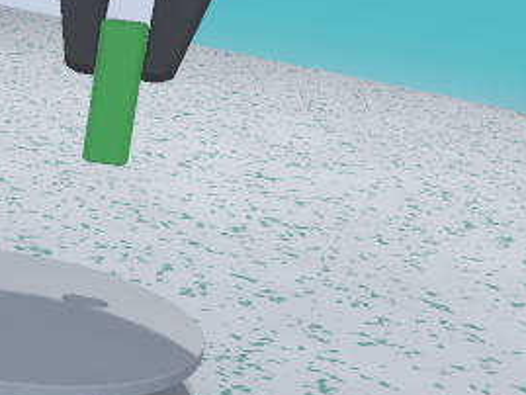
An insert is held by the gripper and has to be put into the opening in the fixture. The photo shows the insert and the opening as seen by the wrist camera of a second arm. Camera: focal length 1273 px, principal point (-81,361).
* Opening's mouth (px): (84,301)
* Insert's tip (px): (104,162)
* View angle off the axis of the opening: 72 degrees
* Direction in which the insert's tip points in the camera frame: [-0.10, 0.93, 0.36]
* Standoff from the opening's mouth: 40 mm
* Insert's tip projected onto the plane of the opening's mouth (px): (78,316)
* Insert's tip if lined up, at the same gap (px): (109,152)

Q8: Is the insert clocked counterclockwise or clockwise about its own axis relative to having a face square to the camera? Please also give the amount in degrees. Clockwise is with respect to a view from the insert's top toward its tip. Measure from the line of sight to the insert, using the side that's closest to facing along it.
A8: Clockwise, 4 degrees

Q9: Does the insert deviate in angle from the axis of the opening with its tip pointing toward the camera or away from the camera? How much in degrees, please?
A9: 0 degrees

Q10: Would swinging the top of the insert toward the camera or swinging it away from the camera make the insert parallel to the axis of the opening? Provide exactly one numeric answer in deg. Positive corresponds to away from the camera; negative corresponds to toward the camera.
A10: 0

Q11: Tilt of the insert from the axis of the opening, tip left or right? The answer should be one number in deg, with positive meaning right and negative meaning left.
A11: 1

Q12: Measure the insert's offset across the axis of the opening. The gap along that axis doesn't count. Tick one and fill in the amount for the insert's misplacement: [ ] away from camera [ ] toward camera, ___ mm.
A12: Toward camera, 14 mm
